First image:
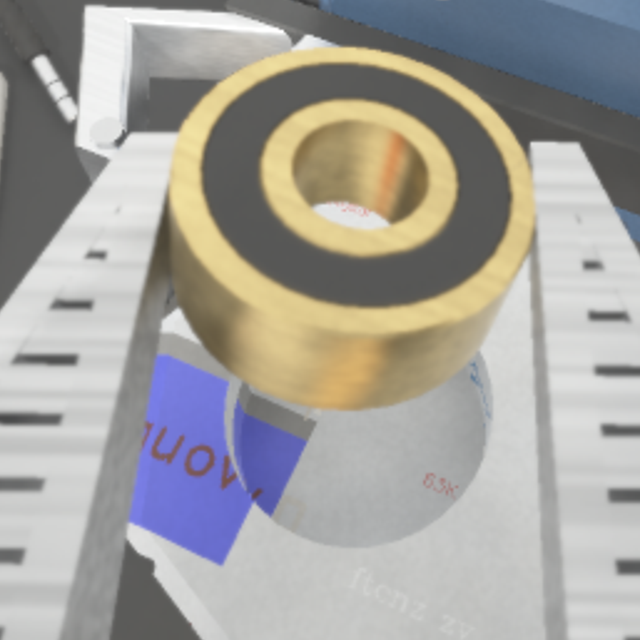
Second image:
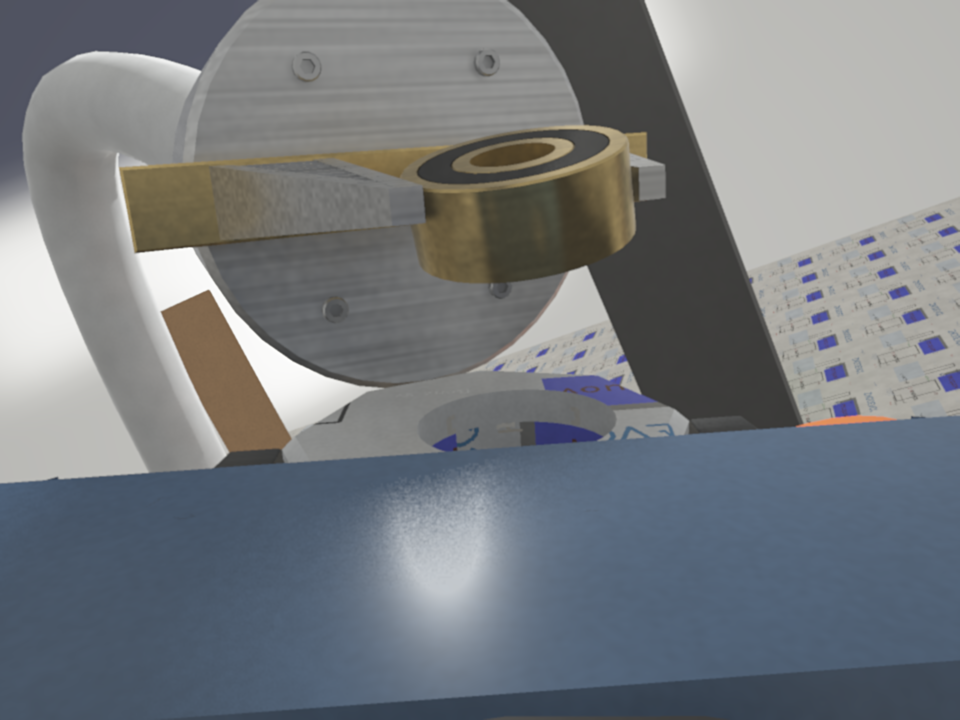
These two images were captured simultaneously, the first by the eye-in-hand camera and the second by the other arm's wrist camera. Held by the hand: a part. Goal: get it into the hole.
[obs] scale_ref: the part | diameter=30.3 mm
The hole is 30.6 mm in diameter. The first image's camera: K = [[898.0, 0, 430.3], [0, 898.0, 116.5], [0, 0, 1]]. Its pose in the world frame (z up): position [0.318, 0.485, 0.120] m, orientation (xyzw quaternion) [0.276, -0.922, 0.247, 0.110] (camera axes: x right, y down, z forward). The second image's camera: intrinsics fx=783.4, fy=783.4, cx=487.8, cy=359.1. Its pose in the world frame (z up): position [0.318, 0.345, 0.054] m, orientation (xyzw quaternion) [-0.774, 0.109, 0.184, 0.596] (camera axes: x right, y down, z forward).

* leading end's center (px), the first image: [342, 253]
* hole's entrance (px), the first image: [359, 401]
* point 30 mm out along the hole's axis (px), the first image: [345, 294]
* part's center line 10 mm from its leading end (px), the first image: [357, 185]
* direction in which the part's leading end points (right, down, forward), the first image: [-0.20, 0.67, 0.71]
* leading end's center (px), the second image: [525, 239]
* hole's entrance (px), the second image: [516, 420]
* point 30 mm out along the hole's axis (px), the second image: [504, 223]
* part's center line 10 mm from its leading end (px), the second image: [514, 168]
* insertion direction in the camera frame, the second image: [0.06, 0.96, 0.26]
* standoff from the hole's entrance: 28.0 mm
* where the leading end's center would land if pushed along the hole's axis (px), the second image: [535, 428]
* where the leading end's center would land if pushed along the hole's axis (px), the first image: [355, 359]
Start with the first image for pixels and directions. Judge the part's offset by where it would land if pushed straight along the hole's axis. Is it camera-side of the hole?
No.
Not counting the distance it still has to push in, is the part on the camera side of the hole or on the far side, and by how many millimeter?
On the far side, 5.0 mm.
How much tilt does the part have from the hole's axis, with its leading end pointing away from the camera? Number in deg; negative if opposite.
-7
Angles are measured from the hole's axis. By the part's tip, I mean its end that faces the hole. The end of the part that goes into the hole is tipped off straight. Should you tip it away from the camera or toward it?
away
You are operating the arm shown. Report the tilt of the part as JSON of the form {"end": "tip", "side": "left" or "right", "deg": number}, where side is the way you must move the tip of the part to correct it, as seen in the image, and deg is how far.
{"end": "tip", "side": "right", "deg": 12}
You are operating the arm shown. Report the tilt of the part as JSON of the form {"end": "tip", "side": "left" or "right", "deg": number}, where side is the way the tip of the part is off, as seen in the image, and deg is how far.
{"end": "tip", "side": "left", "deg": 12}
